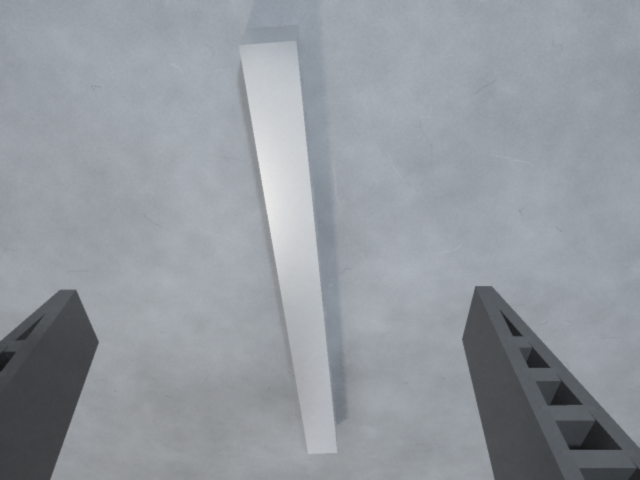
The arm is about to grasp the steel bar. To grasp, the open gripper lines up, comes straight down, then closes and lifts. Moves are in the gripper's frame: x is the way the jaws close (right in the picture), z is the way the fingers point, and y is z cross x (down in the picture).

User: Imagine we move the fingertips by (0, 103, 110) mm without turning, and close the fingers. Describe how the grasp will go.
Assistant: It's held firmly, and lifts cleanly.

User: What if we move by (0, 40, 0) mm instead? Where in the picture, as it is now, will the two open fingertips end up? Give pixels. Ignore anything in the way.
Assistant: (132, 419) and (442, 417)

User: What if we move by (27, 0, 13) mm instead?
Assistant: (220, 275) and (568, 272)
